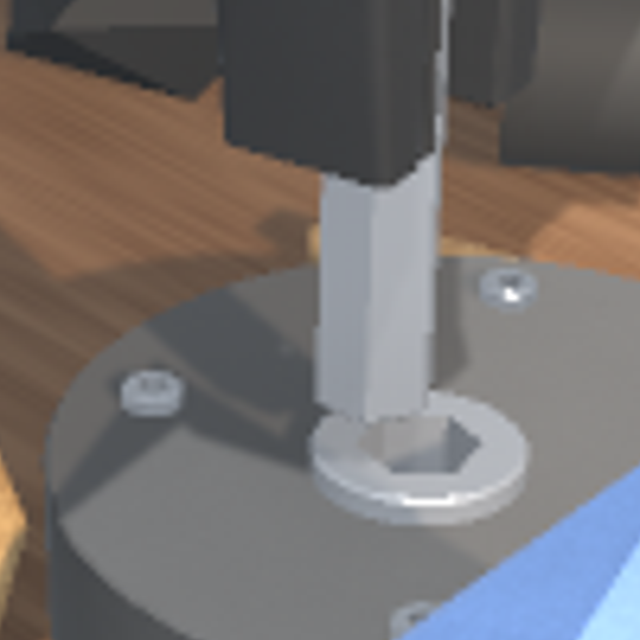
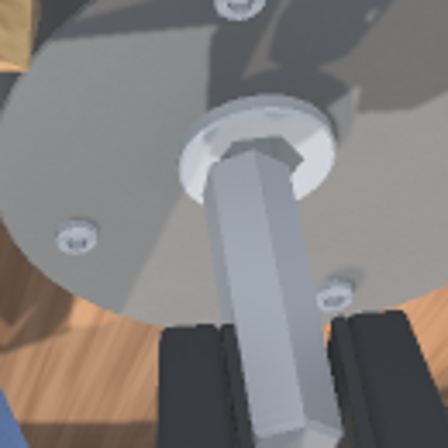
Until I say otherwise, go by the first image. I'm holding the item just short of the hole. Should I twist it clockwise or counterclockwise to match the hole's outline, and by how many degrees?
Clockwise, 18 degrees.

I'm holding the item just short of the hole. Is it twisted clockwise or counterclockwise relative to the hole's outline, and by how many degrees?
Counterclockwise, 18 degrees.

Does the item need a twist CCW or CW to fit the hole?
It needs an 18° twist CW.

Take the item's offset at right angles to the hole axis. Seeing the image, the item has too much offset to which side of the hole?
The left

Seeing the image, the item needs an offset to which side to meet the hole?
The right
